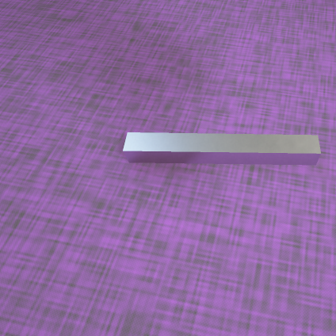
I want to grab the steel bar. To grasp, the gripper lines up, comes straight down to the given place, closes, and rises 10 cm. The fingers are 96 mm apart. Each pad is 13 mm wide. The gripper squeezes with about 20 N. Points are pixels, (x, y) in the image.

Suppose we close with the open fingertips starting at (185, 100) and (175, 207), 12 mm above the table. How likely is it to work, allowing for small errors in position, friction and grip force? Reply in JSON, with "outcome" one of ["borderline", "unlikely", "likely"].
{"outcome": "borderline"}
